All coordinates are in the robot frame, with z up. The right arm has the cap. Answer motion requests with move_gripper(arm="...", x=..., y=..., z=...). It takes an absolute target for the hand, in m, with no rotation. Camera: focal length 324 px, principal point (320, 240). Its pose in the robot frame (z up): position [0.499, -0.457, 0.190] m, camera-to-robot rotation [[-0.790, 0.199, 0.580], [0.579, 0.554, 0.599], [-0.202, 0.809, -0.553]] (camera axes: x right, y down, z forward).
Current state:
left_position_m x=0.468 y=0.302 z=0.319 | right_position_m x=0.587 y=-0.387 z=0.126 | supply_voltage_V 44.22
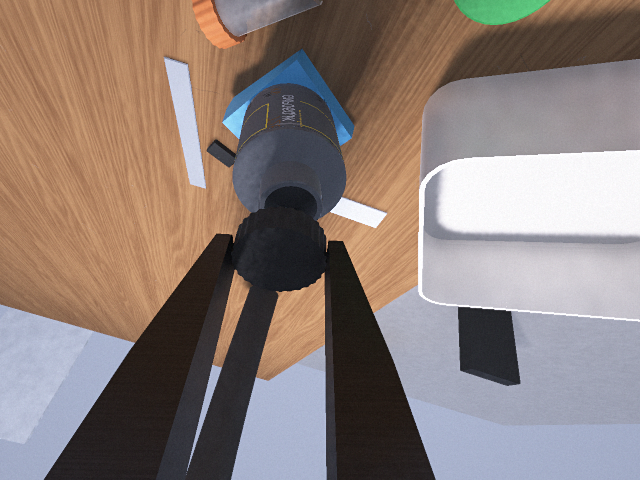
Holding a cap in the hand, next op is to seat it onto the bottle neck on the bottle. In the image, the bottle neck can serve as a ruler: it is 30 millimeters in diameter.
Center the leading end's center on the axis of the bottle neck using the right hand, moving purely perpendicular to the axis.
move_gripper(arm="right", x=0.584, y=-0.384, z=0.125)
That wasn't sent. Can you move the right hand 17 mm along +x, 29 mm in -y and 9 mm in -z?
move_gripper(arm="right", x=0.604, y=-0.416, z=0.117)
